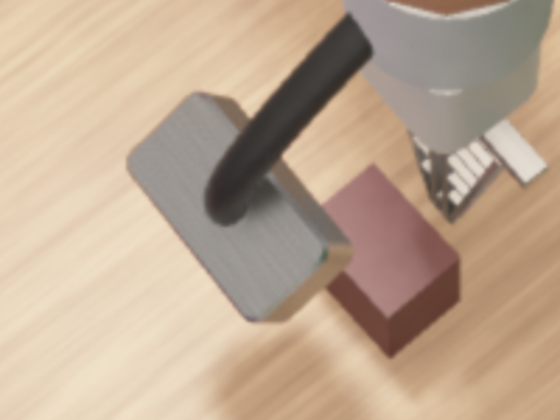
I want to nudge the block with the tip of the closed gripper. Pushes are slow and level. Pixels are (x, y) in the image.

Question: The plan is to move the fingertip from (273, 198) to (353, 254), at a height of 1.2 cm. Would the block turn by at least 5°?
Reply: No.
